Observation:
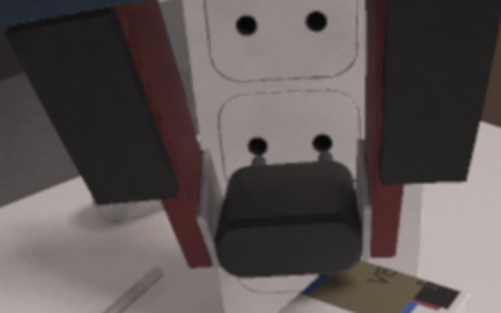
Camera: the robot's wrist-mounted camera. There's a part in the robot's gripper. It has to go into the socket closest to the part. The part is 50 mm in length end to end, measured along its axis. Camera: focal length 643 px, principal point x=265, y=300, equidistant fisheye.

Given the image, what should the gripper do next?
Move the part 0.8 mm to the left and 1.9 mm nearer to the camera. Then guide it straight in.
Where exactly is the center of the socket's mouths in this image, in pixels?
x=289, y=144
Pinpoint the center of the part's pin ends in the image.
x=292, y=159
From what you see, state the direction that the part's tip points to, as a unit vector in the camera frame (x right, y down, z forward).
[0.05, -0.59, 0.81]
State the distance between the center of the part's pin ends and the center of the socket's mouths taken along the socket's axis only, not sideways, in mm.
6.4 mm
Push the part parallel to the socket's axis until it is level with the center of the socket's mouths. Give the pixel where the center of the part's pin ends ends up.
x=292, y=150
